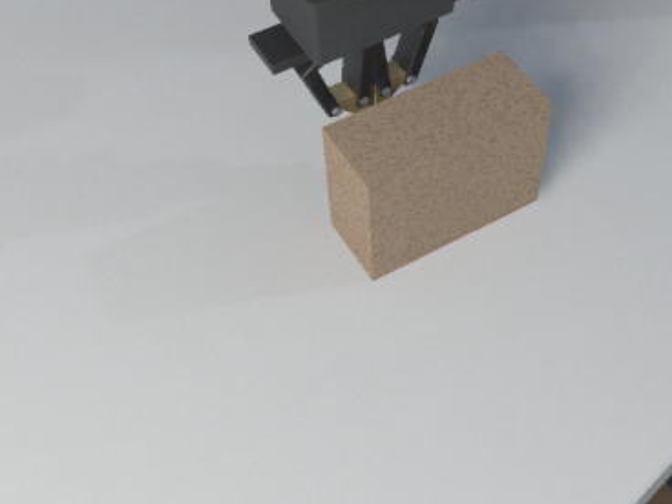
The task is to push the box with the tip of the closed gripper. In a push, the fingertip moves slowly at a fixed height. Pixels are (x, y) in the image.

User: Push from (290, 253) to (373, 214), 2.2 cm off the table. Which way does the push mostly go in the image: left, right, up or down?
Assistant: right

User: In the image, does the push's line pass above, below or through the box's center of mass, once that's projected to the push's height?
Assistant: Through it

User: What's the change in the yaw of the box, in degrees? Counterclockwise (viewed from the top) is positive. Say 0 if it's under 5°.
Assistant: 0
